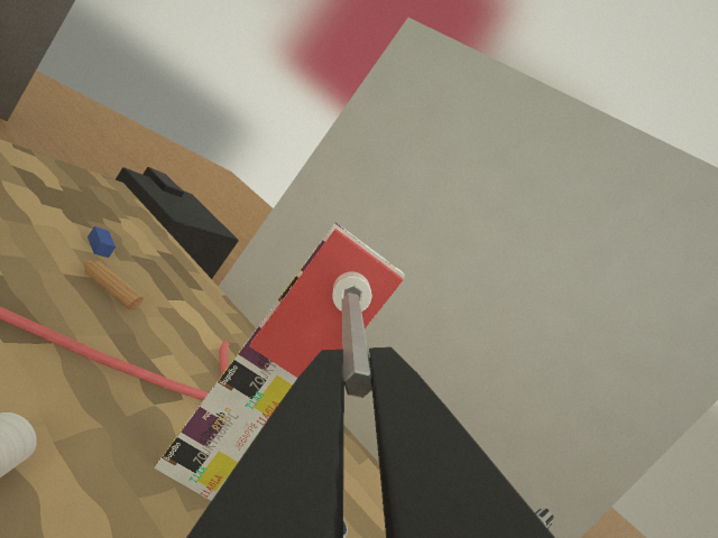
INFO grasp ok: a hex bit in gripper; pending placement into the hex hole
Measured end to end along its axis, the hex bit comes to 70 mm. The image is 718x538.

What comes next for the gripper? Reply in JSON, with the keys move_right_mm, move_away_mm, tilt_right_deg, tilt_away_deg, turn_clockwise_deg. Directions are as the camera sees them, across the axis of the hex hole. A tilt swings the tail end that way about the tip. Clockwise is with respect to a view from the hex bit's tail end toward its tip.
{"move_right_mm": 0.8, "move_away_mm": 1.2, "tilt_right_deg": 0, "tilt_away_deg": 0, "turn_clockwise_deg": 22}
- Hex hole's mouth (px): (352, 296)
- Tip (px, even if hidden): (350, 301)
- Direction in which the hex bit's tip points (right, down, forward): [-0.04, -0.21, 0.98]
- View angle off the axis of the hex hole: 16 degrees
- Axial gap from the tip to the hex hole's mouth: 11.4 mm
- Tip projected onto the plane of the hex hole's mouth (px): (350, 293)
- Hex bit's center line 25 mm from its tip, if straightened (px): (352, 321)
